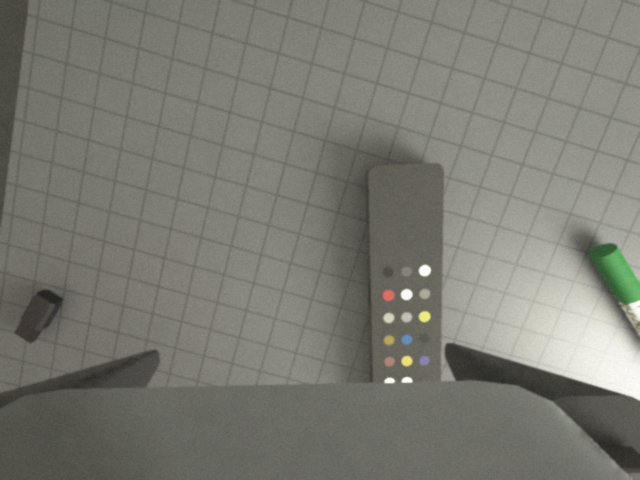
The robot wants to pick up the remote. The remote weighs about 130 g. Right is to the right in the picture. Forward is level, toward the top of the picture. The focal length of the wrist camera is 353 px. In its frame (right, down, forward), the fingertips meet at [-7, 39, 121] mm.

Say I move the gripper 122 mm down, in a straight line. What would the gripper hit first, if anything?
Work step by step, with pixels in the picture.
Path of the gripper's tip: [301, 353] to [312, 264]
Height above the table: 132 mm to 10 mm
After 115 mm, a finger hits the remote at [389, 268].
Answer: The remote
